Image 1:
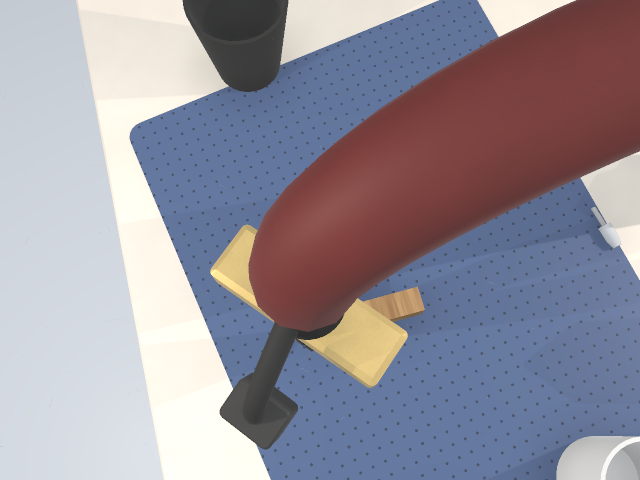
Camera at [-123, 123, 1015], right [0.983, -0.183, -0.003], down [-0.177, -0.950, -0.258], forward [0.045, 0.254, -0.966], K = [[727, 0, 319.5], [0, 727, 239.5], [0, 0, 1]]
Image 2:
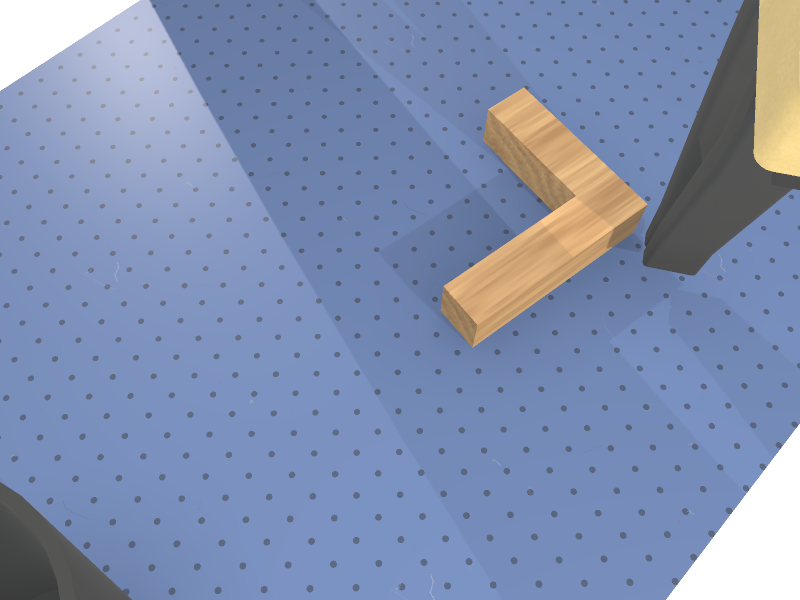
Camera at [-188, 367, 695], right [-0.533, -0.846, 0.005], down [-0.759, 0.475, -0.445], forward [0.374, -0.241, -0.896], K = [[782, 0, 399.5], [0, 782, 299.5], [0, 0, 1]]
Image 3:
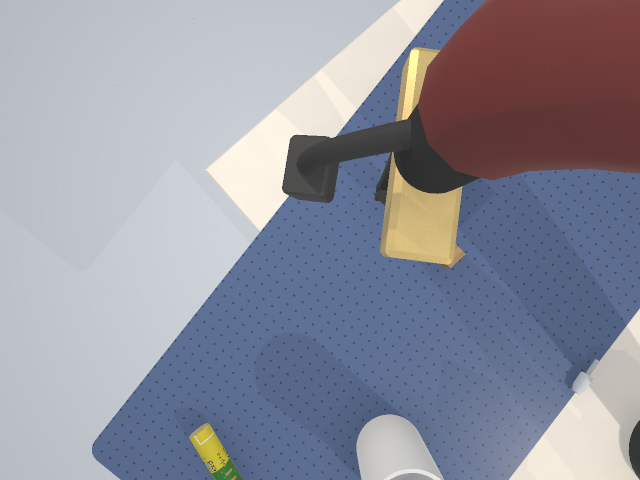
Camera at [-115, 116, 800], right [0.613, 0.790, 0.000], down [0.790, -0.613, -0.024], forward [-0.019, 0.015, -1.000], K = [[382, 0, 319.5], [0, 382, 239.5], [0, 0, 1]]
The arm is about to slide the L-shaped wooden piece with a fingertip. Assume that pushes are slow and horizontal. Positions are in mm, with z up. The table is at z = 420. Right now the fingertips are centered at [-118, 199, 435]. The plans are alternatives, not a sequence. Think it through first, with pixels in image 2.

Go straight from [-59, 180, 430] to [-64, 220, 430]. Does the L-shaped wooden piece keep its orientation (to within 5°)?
Center of mass: [544, 216]
Path: [608, 137] to [539, 186]
Looking along the push, its line passes 12 mm right of the center of mass.
Pushing on the right turns it counterclockwise.
Answer: No.

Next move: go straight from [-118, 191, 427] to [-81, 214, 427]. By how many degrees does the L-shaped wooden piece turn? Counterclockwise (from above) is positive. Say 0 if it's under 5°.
Center of mass: [544, 216]
Path: [680, 255] to [575, 213]
Looking along the push, its line passes 9 mm right of the center of mass.
Pushing on the right turns it counterclockwise.
Answer: 28
